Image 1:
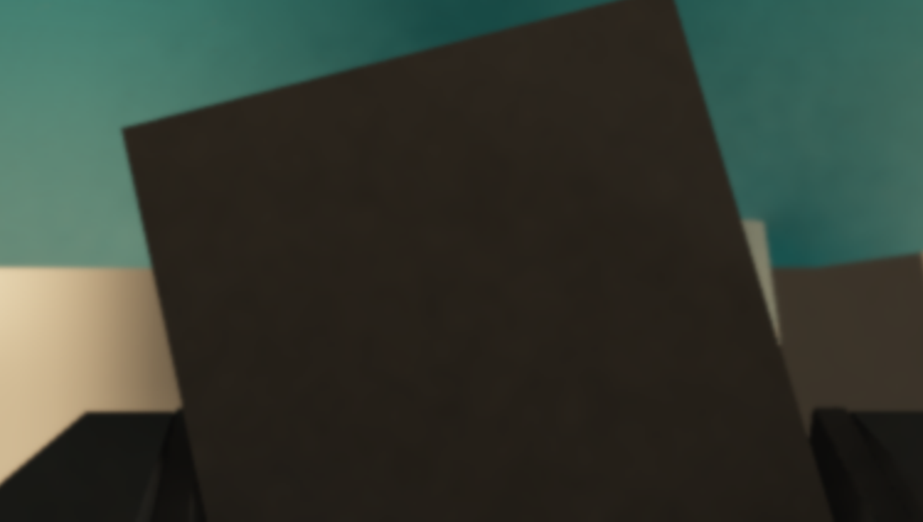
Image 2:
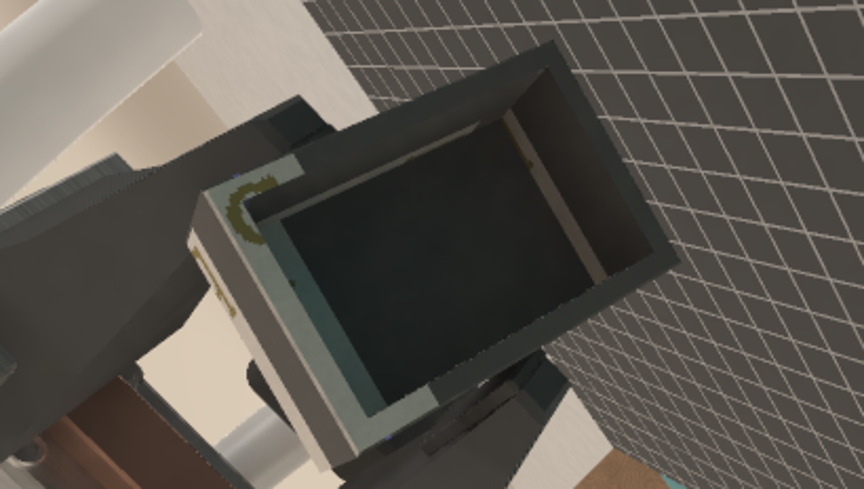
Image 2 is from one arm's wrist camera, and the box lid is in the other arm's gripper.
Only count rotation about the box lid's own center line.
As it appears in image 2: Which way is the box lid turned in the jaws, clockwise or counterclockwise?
clockwise
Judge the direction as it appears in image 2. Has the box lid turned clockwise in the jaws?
yes
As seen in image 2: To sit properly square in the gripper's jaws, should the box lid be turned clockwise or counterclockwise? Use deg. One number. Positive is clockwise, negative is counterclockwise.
-14.4
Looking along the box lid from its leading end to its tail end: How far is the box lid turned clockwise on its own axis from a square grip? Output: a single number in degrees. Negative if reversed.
+14.4
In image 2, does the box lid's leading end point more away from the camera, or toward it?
toward
